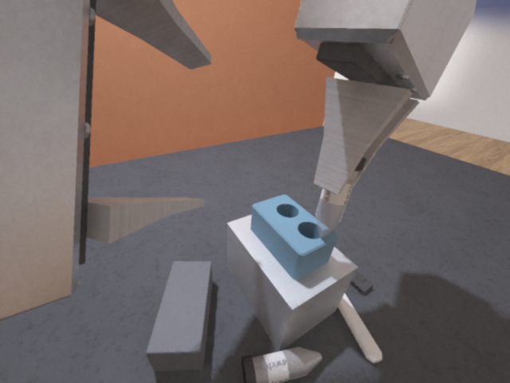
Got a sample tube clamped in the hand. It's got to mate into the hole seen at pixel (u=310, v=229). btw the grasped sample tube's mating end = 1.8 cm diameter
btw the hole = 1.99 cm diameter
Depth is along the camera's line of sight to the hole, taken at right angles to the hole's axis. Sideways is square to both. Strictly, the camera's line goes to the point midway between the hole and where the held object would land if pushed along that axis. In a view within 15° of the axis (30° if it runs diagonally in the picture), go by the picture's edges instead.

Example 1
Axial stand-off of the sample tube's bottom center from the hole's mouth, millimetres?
0.9 mm
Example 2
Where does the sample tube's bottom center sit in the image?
(322, 235)
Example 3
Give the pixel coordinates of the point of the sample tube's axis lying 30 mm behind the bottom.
(333, 200)
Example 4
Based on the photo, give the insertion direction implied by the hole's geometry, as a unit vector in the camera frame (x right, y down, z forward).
[-0.06, 0.83, 0.55]
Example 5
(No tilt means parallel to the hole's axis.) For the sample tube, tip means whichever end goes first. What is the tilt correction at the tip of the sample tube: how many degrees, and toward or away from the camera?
10° away from the camera
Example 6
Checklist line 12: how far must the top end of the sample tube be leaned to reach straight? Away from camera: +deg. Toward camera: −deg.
-10°
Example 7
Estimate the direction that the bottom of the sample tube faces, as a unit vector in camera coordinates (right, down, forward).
[-0.13, 0.91, 0.40]
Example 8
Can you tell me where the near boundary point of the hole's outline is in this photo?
(307, 237)
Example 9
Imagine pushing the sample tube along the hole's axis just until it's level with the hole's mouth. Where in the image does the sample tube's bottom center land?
(321, 236)
